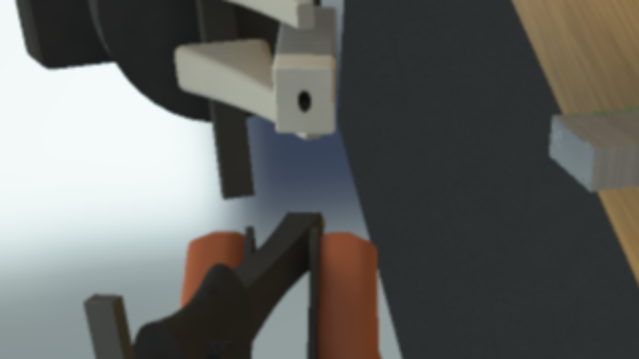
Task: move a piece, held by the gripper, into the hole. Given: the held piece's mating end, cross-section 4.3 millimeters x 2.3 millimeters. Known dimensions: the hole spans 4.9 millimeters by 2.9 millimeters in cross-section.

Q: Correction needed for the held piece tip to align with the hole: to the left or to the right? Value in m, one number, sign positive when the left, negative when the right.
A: 0.0040
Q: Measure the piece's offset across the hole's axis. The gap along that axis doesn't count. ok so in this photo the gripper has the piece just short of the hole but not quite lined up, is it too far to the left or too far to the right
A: too far to the right
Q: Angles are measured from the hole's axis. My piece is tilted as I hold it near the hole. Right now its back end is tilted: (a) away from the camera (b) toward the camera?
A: b
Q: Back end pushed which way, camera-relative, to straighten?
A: Away from the camera.
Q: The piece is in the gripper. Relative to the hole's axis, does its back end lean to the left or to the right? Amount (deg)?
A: 17.0° left
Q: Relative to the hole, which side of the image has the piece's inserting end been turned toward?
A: Right
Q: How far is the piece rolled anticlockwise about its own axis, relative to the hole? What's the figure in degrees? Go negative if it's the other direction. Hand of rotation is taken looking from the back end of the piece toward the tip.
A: 5.9
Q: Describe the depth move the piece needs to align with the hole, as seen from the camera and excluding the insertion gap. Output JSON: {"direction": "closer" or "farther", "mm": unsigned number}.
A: {"direction": "farther", "mm": 6.7}
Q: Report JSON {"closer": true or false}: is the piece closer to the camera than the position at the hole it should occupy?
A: {"closer": true}
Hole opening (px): (304, 101)
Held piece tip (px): (319, 222)
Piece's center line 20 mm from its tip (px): (271, 271)
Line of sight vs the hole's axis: 22.7°
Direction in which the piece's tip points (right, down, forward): [0.21, -0.44, 0.87]
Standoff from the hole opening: 0.0602 m
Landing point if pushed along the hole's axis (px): (326, 71)
